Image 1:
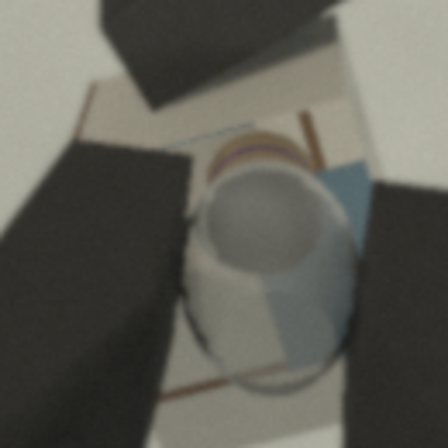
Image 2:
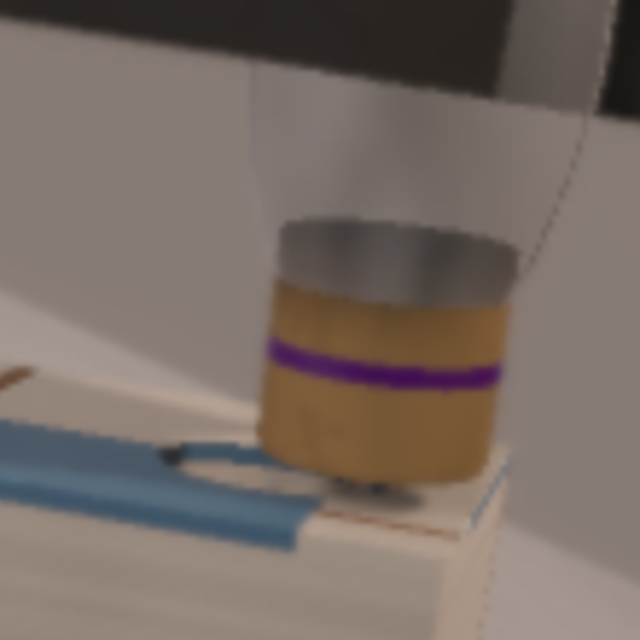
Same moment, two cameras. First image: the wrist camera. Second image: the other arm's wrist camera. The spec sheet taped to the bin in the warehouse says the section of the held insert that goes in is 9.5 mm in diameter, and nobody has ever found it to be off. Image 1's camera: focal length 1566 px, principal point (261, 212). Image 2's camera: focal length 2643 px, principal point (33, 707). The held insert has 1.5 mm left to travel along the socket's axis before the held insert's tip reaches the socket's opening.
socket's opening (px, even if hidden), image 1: (251, 222)
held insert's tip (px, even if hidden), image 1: (260, 180)
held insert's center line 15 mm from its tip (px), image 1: (267, 255)
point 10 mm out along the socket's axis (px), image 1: (249, 271)
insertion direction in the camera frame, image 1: [0.01, -0.40, 0.92]
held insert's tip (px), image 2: (370, 457)
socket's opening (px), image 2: (273, 468)
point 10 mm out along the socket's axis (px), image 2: (308, 229)
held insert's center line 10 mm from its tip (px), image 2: (403, 211)
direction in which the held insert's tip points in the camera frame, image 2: [-0.09, 0.94, 0.32]
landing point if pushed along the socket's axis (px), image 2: (364, 494)
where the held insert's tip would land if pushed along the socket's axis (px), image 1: (261, 173)

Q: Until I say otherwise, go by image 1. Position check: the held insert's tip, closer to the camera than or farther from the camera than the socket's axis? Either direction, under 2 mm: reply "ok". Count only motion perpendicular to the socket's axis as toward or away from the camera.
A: closer

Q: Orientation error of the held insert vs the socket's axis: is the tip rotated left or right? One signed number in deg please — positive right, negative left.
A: -3

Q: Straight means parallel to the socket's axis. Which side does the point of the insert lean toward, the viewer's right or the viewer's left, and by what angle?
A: The viewer's left, 3°

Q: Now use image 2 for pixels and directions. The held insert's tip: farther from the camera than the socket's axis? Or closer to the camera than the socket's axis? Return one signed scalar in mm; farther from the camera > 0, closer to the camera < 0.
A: -3

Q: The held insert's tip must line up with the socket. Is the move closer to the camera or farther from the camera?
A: farther
